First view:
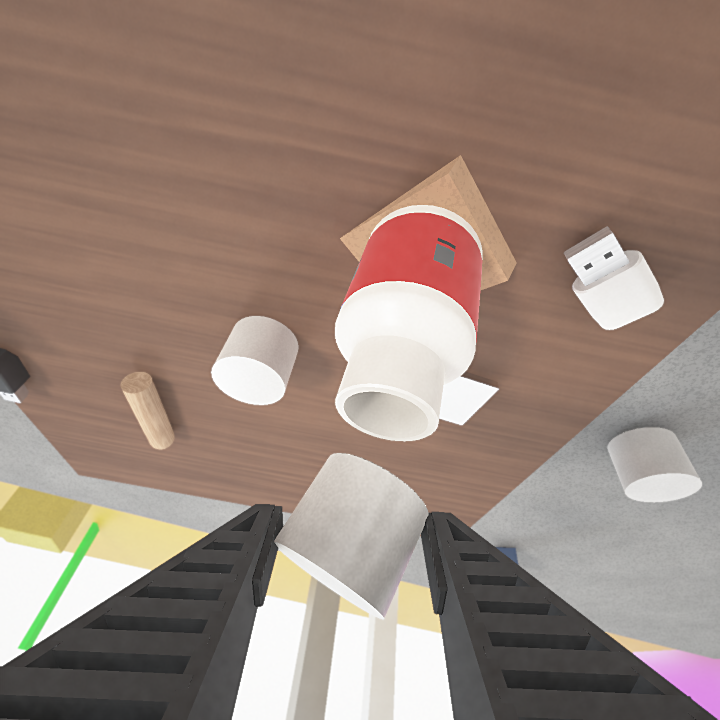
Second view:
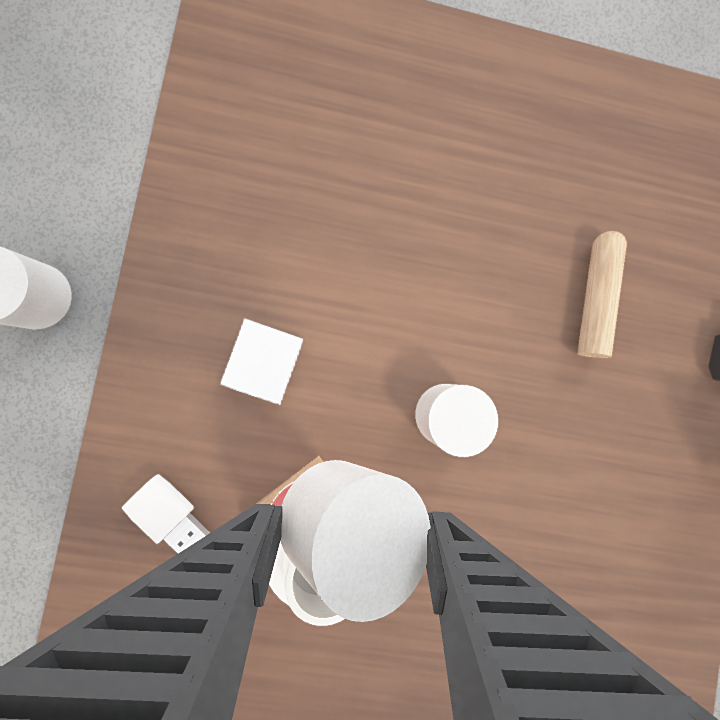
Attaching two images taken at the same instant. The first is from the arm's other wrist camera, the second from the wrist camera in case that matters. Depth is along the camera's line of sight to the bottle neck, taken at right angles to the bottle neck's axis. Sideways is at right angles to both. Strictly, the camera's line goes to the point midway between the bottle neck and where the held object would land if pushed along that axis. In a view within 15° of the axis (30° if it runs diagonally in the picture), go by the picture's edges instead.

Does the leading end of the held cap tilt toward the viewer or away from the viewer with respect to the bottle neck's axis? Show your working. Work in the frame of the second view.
Leading end at (331, 515)
20 mm back along its center line: (370, 541)
If it were straight, that would be at (345, 542)
The difference has a component of 12.3 px away from the viewer
At about 5.08 px/mm, that's 12.3 / 5.08 = 2.4 mm
Its tail end leans asin(2.4 / 20) = 7° that way, so its leading end points toward the viewer
Answer: Toward
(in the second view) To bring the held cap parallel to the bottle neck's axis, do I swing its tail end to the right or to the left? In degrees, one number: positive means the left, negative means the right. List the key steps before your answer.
Leading end at (331, 515)
20 mm back along its center line: (370, 541)
If it were straight, that would be at (345, 542)
The difference has a component of 24.0 px to the right
At about 5.07 px/mm, that's 24.0 / 5.07 = 4.7 mm
Its tail end leans asin(4.7 / 20) = 14° that way, so its leading end points to the left
Answer: 14
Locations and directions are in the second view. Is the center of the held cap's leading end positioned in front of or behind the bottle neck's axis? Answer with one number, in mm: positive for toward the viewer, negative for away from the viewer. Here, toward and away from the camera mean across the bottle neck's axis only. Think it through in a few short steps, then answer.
The second view: leading end at (331, 515), bottle neck at (327, 580)
The first view: leading end at (376, 487), bottle neck at (385, 416)
Let g be the gap along the axis, d the offset away from the second view's camera, and s the offset to the right in the second view
s ≈ 6.7 mm
In the second view it looks -12.8 mm out along the axis: 0.4 g + 0.91 d - 0.07 s = -12.8
In the first view it looks 17.0 mm out along the axis: 0.88 g - 0.43 d + 0.22 s = 17.0
Solving: g = 9.1 mm, d = -17.5 mm
Answer: 17.5
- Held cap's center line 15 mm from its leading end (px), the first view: (344, 546)
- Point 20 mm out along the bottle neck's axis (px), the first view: (362, 510)
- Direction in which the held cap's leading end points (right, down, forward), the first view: [0.49, -0.68, 0.54]
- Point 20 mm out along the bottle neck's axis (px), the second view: (339, 620)
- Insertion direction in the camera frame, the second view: [-0.22, 0.14, 0.97]
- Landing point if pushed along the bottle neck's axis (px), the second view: (326, 506)
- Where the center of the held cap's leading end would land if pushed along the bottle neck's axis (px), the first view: (384, 452)
